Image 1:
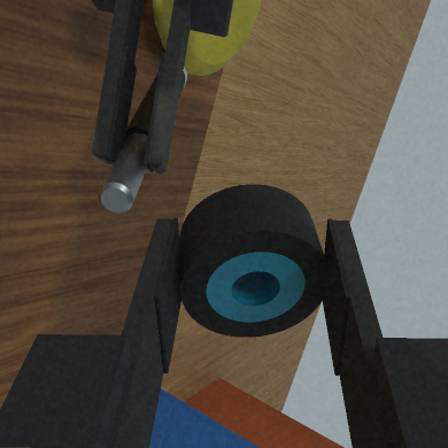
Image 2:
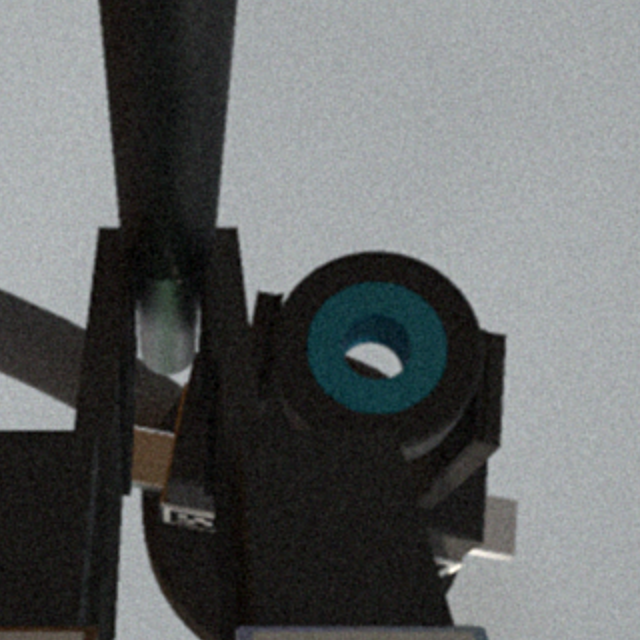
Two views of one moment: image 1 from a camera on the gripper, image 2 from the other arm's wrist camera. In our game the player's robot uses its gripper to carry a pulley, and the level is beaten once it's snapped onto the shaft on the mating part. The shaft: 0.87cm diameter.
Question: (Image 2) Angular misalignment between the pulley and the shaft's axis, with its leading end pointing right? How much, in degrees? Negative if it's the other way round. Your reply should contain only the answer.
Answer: -7

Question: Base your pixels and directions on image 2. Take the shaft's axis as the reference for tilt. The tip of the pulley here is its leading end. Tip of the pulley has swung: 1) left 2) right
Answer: 1

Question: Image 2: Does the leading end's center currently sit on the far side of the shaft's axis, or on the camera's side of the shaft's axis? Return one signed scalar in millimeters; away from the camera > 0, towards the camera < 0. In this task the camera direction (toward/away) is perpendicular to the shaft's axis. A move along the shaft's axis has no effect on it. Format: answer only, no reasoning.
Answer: 11.6

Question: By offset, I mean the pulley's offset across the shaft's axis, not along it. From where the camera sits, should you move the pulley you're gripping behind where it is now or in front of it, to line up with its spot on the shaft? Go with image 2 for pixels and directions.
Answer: In front

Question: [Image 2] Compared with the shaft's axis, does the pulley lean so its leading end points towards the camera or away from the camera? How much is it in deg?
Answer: 9° towards

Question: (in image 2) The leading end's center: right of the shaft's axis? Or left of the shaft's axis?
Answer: right

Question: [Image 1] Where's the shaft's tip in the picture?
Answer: (114, 200)

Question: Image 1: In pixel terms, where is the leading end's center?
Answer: (246, 238)

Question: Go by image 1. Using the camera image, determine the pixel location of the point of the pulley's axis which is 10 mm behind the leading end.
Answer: (251, 266)

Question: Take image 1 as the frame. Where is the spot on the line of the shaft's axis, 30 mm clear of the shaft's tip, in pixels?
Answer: (81, 270)

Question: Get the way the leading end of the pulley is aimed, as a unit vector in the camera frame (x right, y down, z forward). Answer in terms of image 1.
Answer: [-0.11, -0.68, 0.73]

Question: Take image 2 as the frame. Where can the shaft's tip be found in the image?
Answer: (167, 351)

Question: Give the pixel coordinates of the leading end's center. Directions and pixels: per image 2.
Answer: (376, 346)

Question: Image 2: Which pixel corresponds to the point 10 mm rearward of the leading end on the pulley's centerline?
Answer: (372, 362)

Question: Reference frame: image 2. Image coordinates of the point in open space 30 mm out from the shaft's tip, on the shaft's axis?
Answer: (167, 413)

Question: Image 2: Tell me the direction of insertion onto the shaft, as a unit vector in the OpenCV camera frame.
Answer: [0.00, -0.42, -0.91]

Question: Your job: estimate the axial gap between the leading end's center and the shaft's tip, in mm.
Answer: 3.3

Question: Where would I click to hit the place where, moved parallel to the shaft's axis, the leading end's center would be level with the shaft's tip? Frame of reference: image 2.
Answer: (380, 338)

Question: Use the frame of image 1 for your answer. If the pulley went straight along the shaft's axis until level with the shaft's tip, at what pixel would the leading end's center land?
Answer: (247, 232)

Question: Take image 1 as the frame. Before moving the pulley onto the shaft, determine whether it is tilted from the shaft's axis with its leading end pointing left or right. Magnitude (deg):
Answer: 9° left

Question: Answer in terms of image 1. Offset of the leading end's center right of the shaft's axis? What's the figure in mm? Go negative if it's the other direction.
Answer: 33.5

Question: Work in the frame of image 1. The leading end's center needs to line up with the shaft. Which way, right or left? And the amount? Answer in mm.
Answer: 33.5 mm left
